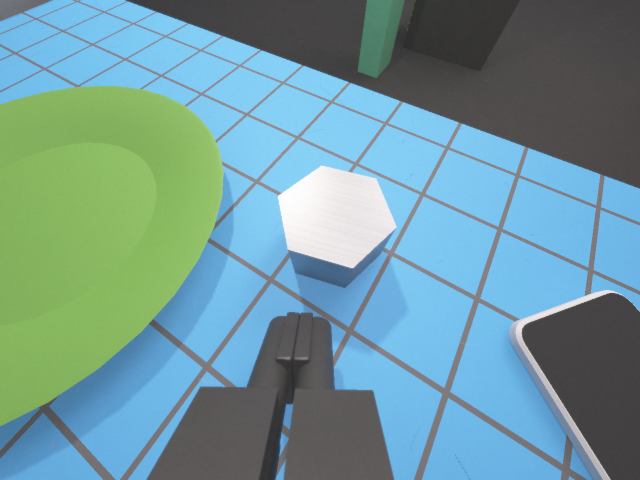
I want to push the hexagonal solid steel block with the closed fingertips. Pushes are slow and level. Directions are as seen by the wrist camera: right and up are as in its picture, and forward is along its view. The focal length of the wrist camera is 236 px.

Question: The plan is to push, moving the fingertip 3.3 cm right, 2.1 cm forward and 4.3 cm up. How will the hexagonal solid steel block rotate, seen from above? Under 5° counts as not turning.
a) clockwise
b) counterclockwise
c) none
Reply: b

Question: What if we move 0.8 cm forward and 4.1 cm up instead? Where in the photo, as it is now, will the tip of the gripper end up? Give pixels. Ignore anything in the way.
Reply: (301, 249)

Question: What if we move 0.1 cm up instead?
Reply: (300, 330)

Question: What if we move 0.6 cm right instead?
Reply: (312, 331)
